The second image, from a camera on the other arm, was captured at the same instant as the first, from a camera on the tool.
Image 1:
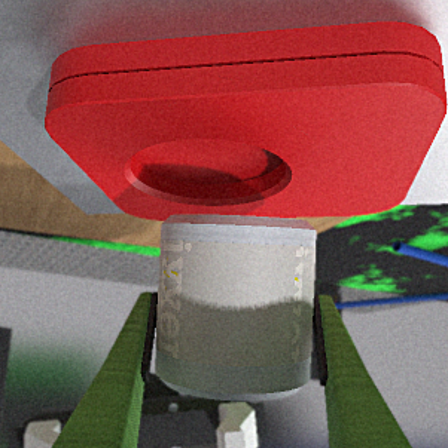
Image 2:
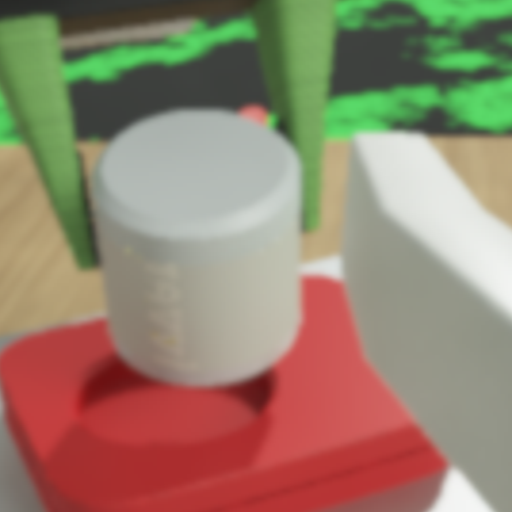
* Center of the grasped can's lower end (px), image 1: (238, 218)
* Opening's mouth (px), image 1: (208, 177)
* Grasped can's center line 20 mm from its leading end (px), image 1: (234, 307)
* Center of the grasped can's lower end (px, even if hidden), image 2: (204, 324)
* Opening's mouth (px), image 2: (172, 388)
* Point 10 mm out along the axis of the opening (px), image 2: (167, 340)
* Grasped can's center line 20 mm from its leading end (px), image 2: (199, 239)
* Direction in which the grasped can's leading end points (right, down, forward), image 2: [0.07, 0.79, 0.60]
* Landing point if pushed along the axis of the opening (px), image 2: (208, 376)
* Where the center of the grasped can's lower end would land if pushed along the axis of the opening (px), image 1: (239, 174)

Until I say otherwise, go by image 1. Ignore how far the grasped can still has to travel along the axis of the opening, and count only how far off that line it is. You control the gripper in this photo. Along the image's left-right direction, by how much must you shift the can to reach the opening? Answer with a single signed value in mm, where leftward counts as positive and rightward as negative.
+7 mm

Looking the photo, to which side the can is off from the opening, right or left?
Right

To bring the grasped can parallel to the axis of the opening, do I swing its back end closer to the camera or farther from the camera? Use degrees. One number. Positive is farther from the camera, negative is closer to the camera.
-16

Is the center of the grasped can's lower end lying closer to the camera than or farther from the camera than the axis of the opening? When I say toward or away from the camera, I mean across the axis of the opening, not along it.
Closer

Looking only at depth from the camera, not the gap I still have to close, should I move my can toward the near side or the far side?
Toward the far side.

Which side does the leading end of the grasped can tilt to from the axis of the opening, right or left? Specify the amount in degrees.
1° right

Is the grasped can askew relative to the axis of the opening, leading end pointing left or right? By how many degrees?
1° right

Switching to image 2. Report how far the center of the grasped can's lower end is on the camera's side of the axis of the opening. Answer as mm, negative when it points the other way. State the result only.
-3

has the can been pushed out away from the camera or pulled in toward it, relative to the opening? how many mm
pushed out away from the camera, 3 mm
